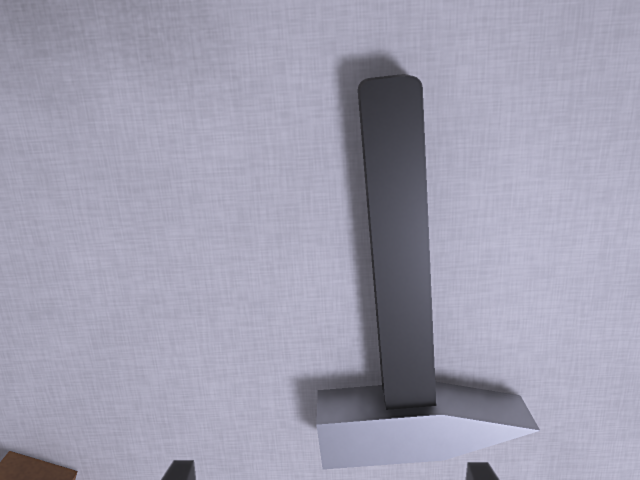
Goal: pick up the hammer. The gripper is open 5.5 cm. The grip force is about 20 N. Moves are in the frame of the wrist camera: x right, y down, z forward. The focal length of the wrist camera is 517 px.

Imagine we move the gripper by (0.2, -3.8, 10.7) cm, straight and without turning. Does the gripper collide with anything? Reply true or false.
false

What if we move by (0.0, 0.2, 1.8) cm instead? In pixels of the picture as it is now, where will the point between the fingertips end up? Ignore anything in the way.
(328, 447)
